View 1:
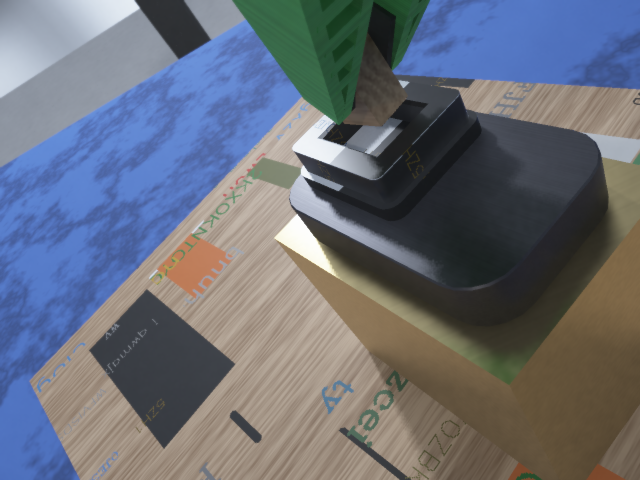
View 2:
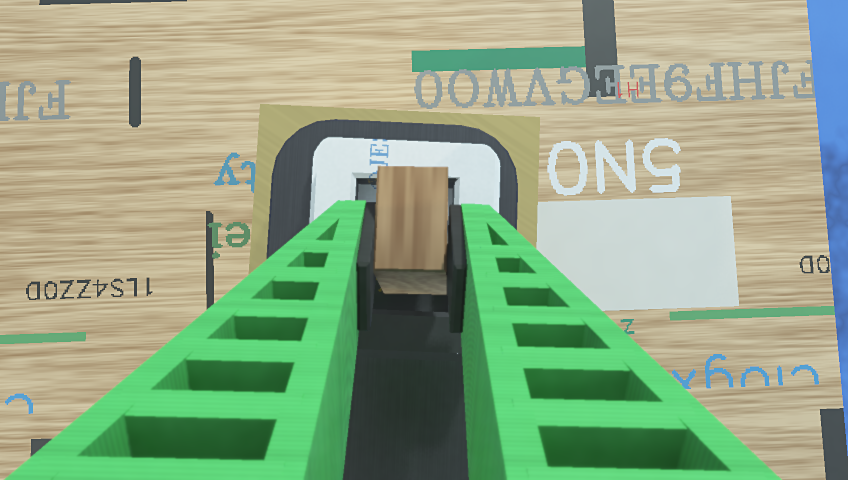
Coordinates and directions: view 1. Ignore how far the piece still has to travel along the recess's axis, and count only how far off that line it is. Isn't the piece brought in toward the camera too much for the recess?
No
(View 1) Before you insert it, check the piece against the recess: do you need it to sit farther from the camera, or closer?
Closer
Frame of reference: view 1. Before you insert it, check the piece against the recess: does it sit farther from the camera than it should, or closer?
Farther
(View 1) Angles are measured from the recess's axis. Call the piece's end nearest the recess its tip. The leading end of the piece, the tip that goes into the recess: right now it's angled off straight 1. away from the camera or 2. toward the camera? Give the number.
2
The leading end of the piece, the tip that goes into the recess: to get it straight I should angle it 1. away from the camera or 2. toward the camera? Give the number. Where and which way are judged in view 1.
1
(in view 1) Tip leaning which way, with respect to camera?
Toward the camera.
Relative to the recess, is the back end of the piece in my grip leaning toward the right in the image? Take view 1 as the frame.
No
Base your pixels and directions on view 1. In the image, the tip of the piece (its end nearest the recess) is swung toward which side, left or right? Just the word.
right
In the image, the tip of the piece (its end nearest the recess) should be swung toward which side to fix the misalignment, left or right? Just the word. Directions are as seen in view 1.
left
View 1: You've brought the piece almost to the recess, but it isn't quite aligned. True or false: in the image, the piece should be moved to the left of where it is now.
True
